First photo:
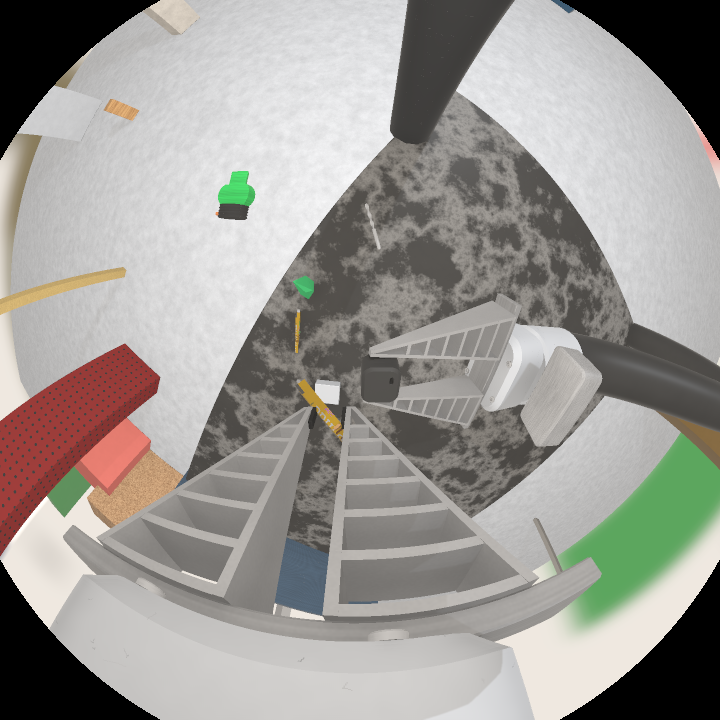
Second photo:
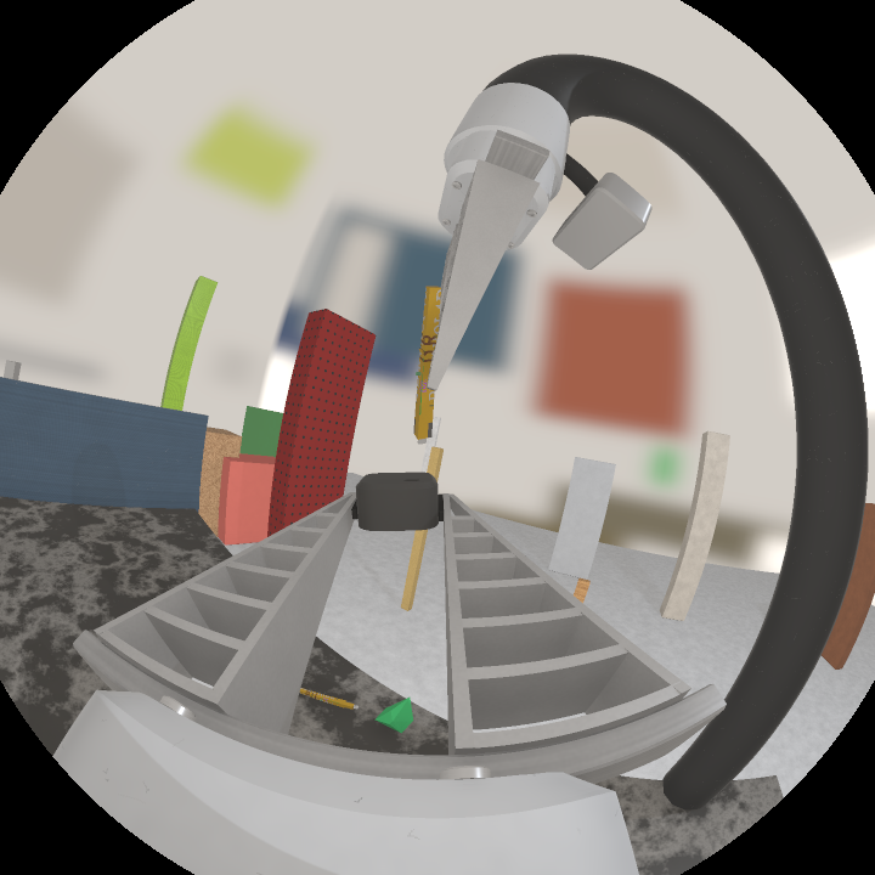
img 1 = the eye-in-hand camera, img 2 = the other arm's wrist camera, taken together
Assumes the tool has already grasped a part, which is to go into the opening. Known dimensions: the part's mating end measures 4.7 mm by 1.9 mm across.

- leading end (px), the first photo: (299, 382)
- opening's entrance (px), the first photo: (391, 381)
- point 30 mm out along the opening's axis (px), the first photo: (398, 417)
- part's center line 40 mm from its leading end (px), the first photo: (335, 425)
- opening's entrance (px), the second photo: (411, 480)
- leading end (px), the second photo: (422, 442)
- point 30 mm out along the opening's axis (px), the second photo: (409, 391)
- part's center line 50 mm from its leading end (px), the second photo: (428, 350)
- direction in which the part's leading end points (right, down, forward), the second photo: [-0.08, 0.79, 0.60]
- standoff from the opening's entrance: 8.6 mm
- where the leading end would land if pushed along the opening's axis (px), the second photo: (422, 459)
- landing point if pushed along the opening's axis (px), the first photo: (301, 372)

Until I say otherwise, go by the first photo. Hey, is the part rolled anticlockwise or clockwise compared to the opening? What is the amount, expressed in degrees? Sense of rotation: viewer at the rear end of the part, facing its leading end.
Unclear from this view: somewhere between 7° clockwise and 24° anticlockwise. A closer look or another angle would help.

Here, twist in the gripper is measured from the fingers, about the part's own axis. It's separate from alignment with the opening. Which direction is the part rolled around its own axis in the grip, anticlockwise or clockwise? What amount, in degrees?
Can't tell exactly from this view: probably between 7° clockwise and 24° anticlockwise. I'd look again from closer, or from another side.

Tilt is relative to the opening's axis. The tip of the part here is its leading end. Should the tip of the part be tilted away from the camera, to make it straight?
No

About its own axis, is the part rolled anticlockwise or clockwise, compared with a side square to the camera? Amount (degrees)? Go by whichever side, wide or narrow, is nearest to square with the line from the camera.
Can't tell exactly from this view: somewhere between 20° clockwise and 18° anticlockwise. I'd look again from closer, or from another side.

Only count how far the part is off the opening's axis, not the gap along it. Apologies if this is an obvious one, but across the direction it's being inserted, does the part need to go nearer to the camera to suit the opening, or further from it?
further

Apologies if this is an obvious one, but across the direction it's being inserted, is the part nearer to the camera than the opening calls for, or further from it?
nearer

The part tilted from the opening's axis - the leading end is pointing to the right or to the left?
left

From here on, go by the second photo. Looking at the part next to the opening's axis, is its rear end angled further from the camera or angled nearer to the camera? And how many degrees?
nearer, 34°
